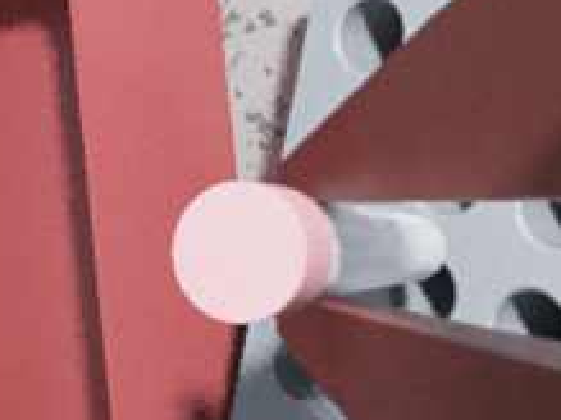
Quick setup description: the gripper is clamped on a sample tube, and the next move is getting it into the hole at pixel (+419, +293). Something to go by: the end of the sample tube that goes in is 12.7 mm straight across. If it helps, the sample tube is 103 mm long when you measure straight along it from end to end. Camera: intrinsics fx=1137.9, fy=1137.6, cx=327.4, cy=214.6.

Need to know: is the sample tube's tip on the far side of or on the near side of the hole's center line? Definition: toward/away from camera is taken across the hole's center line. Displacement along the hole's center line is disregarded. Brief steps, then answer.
Tip at [413, 248], hole at [419, 293]
Gap along the axis ≈ 15.7 mm
Pushed straight in, it lands at [450, 243]
Its miss has a component of 38.8 px to the near side
Scale that way ≈ 4.26 px/mm
Offset = 38.8 / 4.26 = 9.1 mm
Answer: near side
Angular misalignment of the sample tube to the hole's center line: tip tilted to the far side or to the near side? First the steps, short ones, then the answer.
If it were straight, the sample tube would be seen about 29° from end-on
It's seen about 11° from end-on
Its back end leans 29 - 11 = 18° to the near side, so its tip points to the far side
Answer: far side
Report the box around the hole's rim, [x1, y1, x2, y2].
[386, 255, 453, 330]
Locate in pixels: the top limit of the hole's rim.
[412, 255]
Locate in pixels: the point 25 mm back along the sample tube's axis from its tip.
[387, 248]
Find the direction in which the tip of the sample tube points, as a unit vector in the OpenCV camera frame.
[0.26, 0.02, 0.97]
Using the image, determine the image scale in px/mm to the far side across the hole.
4.2
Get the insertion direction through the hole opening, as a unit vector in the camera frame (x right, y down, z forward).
[0.54, -0.04, 0.84]
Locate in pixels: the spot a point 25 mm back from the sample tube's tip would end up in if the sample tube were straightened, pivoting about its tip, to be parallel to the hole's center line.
[346, 257]
